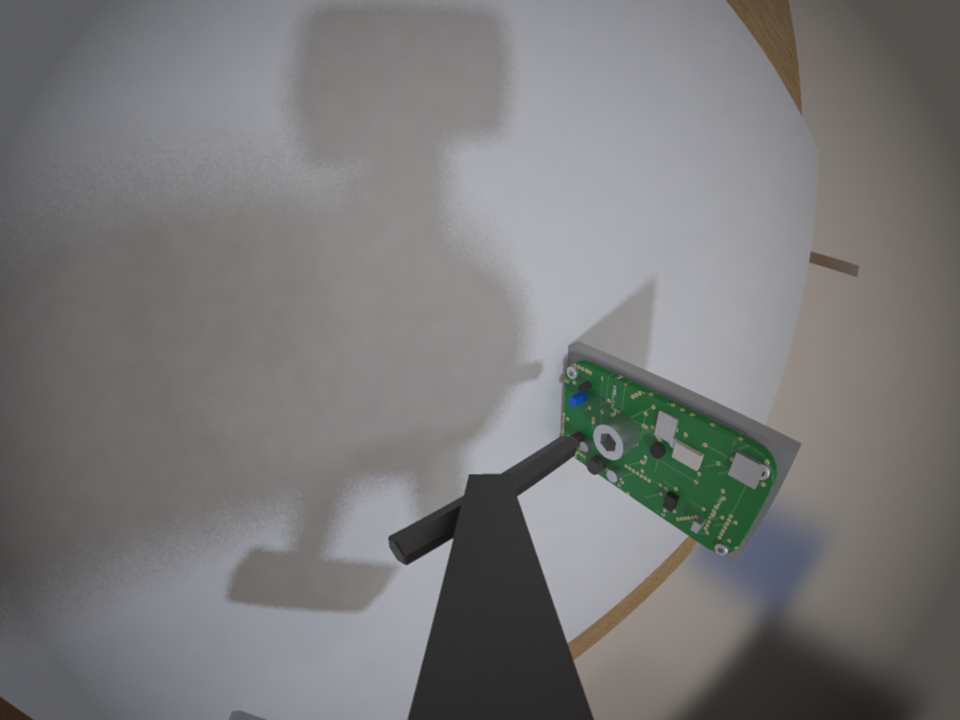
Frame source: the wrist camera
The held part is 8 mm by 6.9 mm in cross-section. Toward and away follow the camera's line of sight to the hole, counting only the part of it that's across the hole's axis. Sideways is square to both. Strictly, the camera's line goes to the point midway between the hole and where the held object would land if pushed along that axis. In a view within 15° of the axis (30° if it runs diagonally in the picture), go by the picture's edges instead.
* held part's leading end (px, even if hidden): [568, 445]
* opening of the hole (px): [607, 442]
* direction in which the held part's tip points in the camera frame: [0.73, -0.24, 0.64]
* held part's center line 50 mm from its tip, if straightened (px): [431, 519]
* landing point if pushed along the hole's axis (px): [610, 419]
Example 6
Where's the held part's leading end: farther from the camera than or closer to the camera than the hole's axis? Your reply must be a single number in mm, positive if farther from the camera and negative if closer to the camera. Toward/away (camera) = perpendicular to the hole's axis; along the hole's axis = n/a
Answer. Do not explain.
-8
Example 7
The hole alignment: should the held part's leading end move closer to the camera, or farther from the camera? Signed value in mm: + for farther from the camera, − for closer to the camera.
8
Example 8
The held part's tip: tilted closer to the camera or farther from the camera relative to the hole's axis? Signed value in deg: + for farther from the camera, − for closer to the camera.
11
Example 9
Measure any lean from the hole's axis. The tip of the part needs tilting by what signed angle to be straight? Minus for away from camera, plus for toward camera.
+11°
